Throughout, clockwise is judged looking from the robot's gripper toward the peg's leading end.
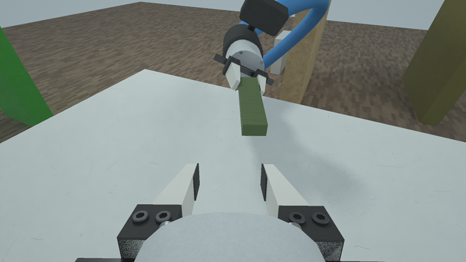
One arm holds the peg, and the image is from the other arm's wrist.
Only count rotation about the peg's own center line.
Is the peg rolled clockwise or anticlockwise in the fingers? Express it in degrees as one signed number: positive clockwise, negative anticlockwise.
24
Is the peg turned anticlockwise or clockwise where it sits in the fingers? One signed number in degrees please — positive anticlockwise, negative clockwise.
-24
